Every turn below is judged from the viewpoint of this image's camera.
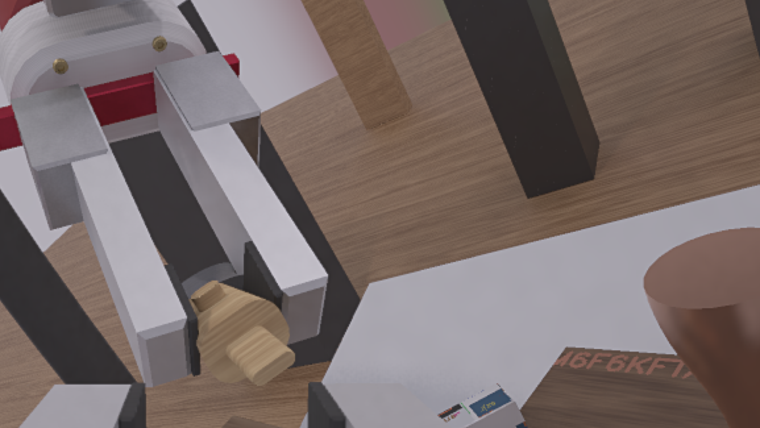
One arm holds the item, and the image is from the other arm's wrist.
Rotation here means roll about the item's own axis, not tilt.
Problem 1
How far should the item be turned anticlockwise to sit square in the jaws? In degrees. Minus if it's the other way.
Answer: -20
